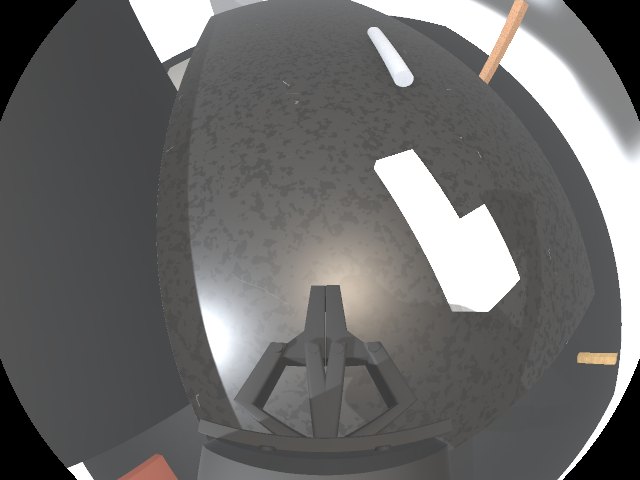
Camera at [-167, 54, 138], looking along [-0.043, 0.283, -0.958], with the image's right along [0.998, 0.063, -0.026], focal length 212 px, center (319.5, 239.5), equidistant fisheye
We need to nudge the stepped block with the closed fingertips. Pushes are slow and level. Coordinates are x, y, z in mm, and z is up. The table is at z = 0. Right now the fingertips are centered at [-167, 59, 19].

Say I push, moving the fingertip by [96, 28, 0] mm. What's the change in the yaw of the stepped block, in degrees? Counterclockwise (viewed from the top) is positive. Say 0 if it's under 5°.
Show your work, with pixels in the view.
The push goes from [325, 291] to [468, 251].
In the view, it goes mostly right.
The center of mass is at [457, 242].
The push's line passes below the center of mass.
Pushing right, below the center of mass, turns it counterclockwise.
Answer: 24

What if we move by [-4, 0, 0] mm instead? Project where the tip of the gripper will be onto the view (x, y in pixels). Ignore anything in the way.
[318, 291]

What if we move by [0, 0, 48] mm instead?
[325, 285]
